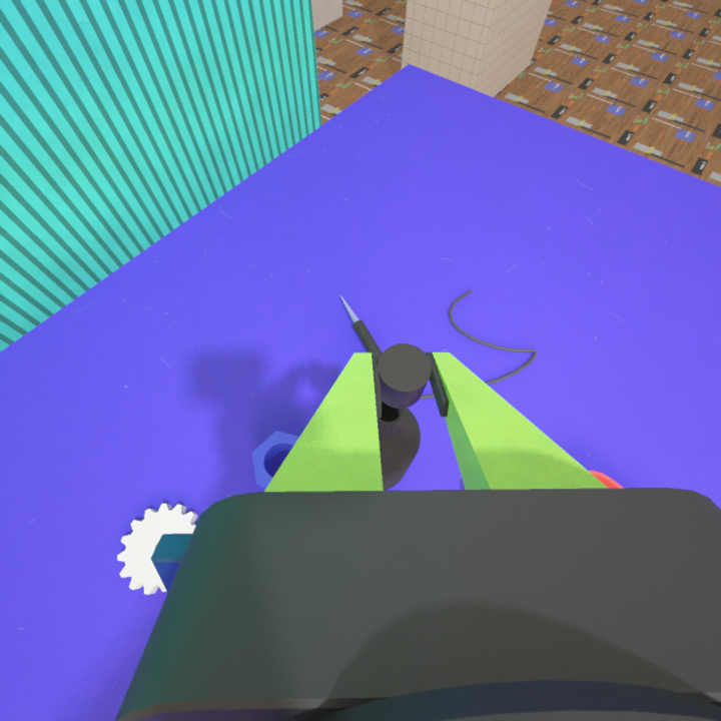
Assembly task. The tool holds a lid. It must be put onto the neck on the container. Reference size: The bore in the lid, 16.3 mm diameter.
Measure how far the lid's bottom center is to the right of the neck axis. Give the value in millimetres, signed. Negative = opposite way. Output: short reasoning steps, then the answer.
Bottom at (399, 386), neck at (387, 409)
Gap along the axis ≈ 33.7 mm
Pushed straight on, it lands at (392, 413)
Its miss has a component of 5.6 px right
Scale that way ≈ 2.04 px/mm
Offset = 5.6 / 2.04 = 2.7 mm
=> 2.7
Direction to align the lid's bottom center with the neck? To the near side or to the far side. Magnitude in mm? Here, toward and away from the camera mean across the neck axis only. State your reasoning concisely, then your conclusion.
Bottom at (399, 386), neck at (387, 409)
Gap along the axis ≈ 33.7 mm
Pushed straight on, it lands at (392, 413)
Its miss has a component of 3.0 px to the near side
Scale that way ≈ 1.92 px/mm
Offset = 3.0 / 1.92 = 1.6 mm
=> Far side, 1.6 mm
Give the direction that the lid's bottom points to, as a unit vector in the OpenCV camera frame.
[-0.01, 0.43, 0.90]
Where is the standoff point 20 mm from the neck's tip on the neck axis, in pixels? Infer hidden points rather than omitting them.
(390, 393)
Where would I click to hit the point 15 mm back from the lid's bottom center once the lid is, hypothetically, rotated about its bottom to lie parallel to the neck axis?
(403, 370)
